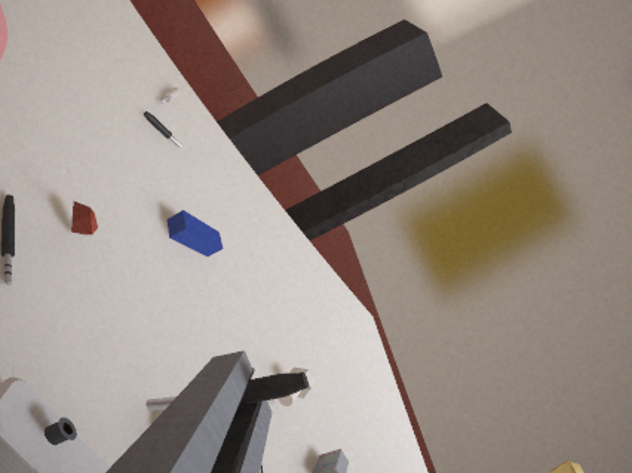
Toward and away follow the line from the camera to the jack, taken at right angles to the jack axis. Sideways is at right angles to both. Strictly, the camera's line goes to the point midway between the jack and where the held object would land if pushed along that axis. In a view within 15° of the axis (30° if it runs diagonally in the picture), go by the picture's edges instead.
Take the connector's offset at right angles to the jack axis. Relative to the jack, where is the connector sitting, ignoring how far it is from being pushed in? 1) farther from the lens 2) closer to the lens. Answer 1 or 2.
1

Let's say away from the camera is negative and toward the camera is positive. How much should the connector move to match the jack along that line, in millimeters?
+9 mm

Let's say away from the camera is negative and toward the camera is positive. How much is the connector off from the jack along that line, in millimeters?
-9 mm

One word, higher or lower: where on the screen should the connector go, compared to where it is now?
higher

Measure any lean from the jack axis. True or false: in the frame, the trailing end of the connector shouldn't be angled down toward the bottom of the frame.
True

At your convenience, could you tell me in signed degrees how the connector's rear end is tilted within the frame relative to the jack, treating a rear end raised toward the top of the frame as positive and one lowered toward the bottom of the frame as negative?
-16.5°

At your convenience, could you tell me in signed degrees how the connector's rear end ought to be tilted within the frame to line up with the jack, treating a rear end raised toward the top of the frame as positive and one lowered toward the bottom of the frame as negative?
+16.5°

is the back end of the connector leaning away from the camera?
no
